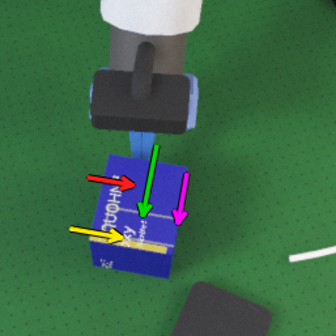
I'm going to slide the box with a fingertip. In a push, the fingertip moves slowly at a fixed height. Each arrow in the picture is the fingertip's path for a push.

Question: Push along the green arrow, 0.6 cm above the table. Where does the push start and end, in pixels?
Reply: From (156, 146) to (142, 215)

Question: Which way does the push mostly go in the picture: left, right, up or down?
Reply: down

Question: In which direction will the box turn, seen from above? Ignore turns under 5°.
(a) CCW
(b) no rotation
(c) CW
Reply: b
